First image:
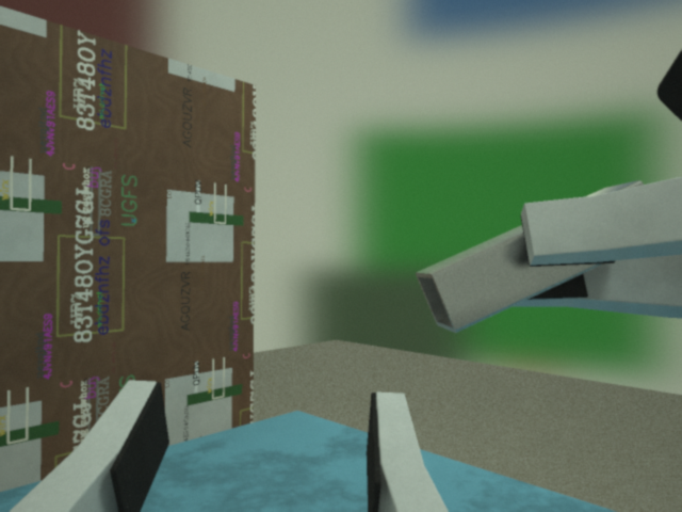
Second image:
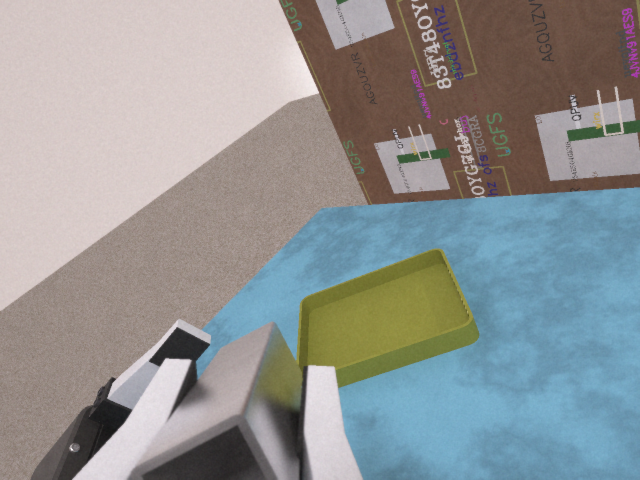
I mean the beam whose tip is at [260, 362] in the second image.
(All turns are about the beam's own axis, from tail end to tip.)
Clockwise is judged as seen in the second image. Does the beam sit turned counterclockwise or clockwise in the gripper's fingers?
counterclockwise

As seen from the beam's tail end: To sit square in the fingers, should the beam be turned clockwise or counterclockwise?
clockwise

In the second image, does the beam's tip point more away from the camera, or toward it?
away

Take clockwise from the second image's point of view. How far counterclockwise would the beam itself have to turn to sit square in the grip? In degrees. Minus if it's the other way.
-30
